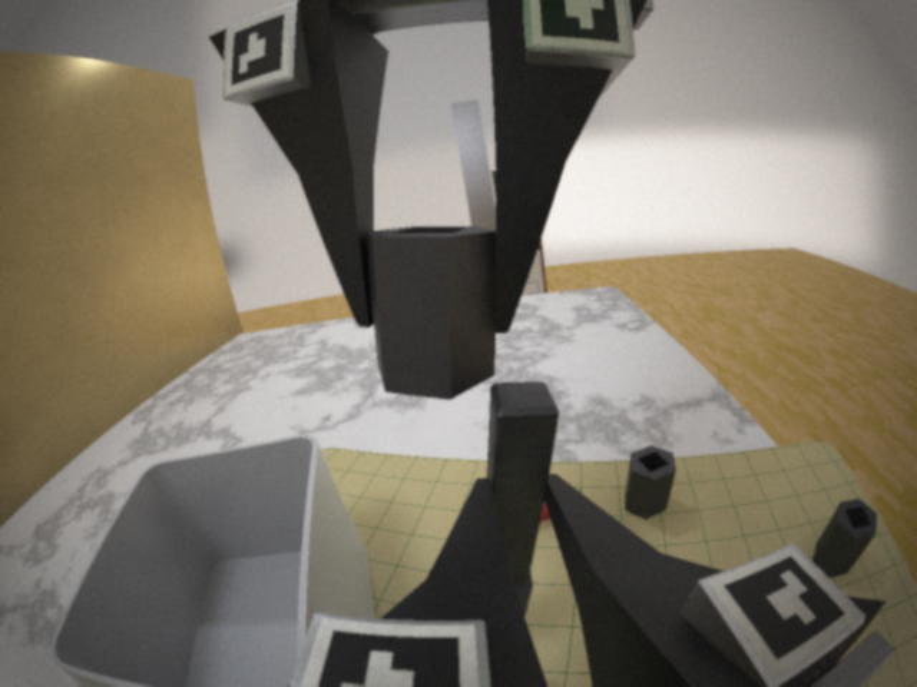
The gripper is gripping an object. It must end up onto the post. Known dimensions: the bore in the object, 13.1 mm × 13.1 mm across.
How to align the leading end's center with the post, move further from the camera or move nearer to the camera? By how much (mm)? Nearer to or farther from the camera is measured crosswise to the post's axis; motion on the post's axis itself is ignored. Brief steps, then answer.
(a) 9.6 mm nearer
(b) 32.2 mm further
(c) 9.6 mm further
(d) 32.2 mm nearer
Leading end at [433, 371], post at [523, 393]
Gap along the axis ≈ 0.1 mm
Pushed straight on, it lands at [433, 371]
Its miss has a component of 20.7 px further from the camera
Scale that way ≈ 2.16 px/mm
Offset = 20.7 / 2.16 = 9.6 mm
=> a
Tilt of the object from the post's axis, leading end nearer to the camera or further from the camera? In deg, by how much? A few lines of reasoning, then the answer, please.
If it were straight, the object would be seen about 64° from end-on
It's seen about 64° from end-on
Its back end leans 64 - 64 = 0°
=> 0°
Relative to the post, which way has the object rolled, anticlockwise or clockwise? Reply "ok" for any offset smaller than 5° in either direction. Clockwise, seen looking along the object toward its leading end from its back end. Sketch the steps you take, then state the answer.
Across its leading end, its midline runs from [381, 365] to [490, 376]
Matched to the post, that would run from [377, 371] to [491, 370]
So it's rolled about 14° clockwise
=> Clockwise
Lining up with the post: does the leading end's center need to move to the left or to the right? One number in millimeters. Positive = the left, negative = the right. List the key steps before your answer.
Leading end at [433, 371], post at [523, 393]
Gap along the axis ≈ 0.1 mm
Pushed straight on, it lands at [433, 371]
Its miss has a component of 90.5 px to the left
Scale that way ≈ 4.63 px/mm
Offset = 90.5 / 4.63 = 19.5 mm
=> -19.5
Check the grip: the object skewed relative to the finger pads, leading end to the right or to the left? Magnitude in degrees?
0°
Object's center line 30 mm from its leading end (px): [429, 238]
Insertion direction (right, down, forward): [0.02, 0.94, 0.35]
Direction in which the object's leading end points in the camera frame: [0.02, 0.94, 0.35]
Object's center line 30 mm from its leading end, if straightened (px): [429, 238]
